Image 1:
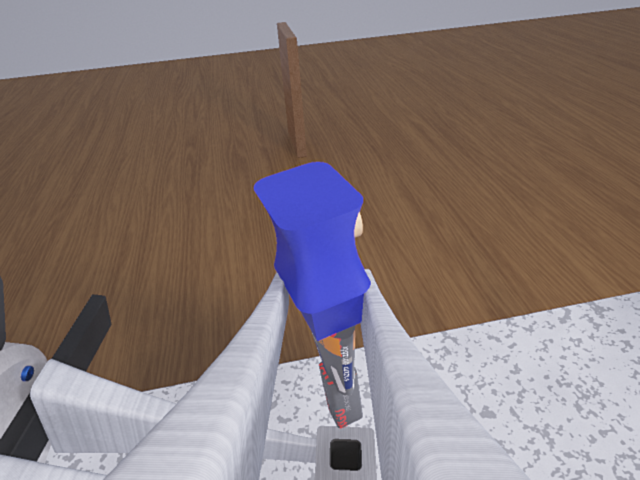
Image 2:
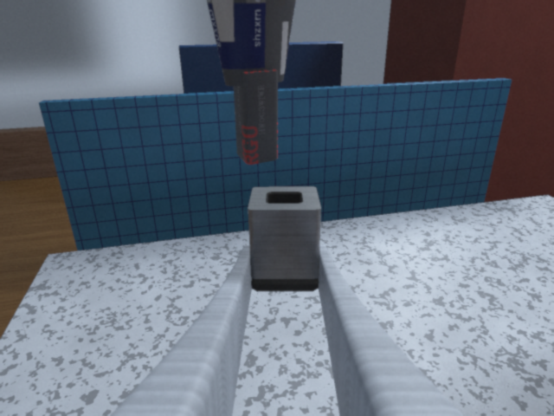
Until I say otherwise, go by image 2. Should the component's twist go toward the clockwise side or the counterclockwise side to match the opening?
clockwise
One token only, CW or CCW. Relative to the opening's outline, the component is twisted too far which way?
CCW
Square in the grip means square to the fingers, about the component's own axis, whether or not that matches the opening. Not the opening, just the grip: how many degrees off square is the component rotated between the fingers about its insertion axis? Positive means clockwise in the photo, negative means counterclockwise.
-24.4°
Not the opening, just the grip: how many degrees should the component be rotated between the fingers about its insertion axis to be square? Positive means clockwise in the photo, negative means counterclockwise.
24.4°
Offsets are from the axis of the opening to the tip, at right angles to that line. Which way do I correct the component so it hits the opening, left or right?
right
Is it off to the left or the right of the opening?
left
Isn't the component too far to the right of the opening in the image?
No
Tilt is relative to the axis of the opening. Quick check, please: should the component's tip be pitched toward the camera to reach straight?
Yes
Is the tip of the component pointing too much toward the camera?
No
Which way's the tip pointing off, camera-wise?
Away from the camera.
